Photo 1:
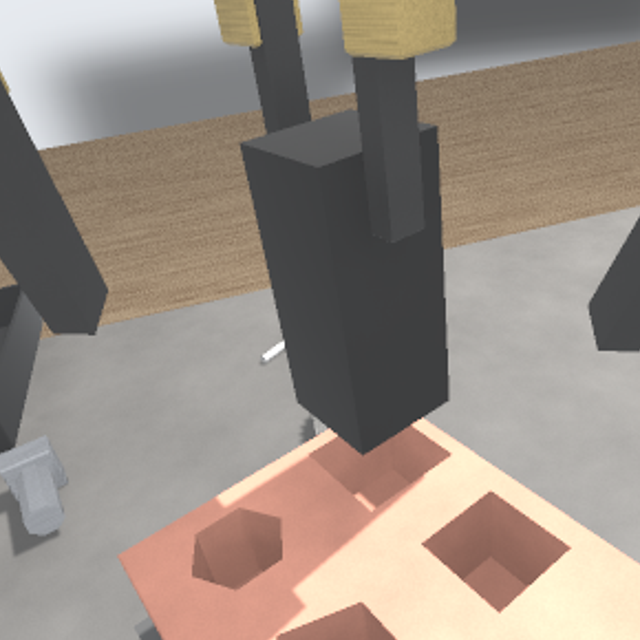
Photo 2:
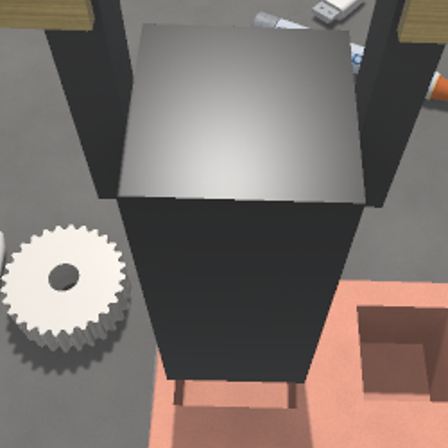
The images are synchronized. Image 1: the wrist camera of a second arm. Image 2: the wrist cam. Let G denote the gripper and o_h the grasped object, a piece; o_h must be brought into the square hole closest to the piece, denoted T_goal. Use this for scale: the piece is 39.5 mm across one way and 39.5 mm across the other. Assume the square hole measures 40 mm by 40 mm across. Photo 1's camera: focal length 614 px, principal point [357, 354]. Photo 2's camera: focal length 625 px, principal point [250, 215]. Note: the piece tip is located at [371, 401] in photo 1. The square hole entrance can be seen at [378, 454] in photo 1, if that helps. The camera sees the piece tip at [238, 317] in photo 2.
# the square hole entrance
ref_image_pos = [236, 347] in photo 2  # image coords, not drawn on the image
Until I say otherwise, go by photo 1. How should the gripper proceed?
It's lined up and straight, so push it straight in.
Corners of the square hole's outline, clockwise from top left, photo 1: [308, 454], [385, 407], [452, 454], [371, 511]
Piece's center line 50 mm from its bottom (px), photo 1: [355, 279]
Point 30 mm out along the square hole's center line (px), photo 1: [370, 393]
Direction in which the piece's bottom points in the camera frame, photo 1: [0.12, 0.82, 0.56]
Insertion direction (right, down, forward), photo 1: [0.12, 0.82, 0.56]
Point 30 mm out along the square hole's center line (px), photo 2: [238, 312]
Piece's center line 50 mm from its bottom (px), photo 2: [240, 234]
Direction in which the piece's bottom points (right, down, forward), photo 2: [-0.03, 0.53, 0.85]
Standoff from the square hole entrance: 26.5 mm
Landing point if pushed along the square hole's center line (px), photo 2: [237, 347]
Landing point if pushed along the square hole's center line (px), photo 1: [379, 454]
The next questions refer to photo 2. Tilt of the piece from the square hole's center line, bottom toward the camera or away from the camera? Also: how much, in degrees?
0°
